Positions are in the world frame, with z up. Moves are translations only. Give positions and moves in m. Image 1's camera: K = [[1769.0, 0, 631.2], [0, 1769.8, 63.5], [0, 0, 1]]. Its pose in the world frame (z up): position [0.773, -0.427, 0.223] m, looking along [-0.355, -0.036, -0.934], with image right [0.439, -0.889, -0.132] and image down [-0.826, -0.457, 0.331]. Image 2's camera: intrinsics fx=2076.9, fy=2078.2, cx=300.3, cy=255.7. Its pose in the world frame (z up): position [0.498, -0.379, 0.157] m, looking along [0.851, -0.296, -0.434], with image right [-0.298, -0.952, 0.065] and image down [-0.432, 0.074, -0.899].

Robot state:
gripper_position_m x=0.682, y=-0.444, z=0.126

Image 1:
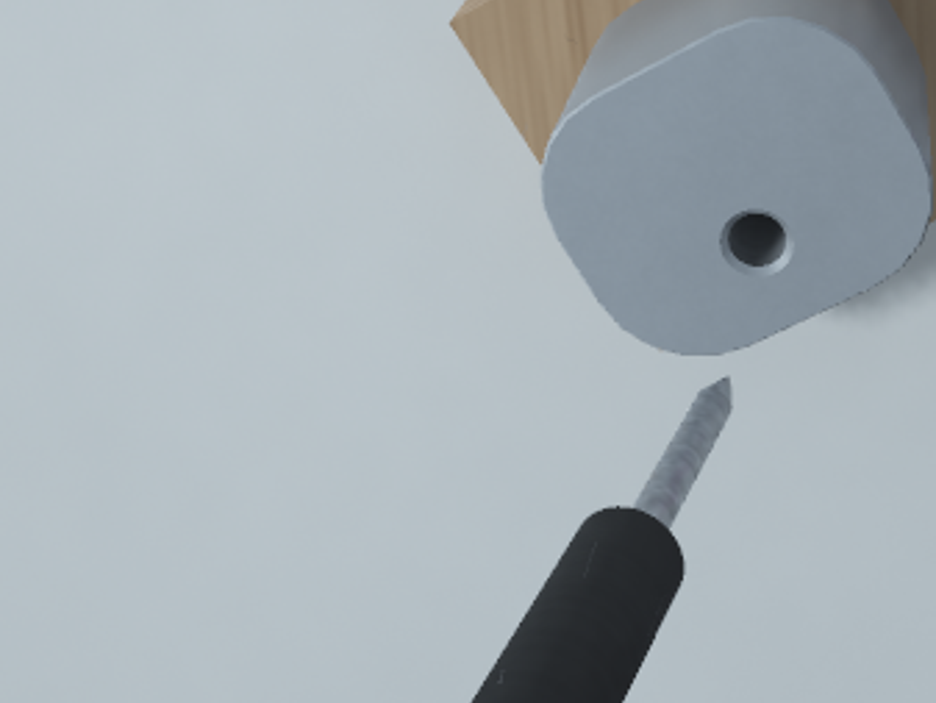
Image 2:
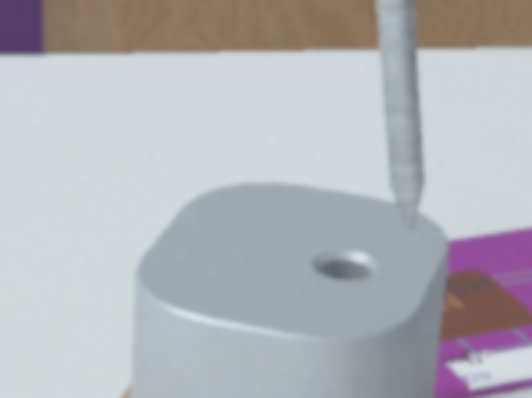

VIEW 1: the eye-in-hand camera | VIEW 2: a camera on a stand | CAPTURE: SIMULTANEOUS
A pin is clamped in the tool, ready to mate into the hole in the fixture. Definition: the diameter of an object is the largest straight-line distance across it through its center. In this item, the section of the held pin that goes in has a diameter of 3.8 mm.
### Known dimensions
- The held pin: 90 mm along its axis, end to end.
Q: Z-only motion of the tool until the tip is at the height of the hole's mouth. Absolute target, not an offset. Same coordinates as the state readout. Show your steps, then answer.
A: Now at x=0.682, y=-0.444, z=0.126
Move by x=0.000, y=0.000, z=-0.009
x: 0.682 + 0.000 = 0.682
y: -0.444 + 0.000 = -0.444
z: 0.126 - 0.009 = 0.117
Answer: x=0.682, y=-0.444, z=0.117
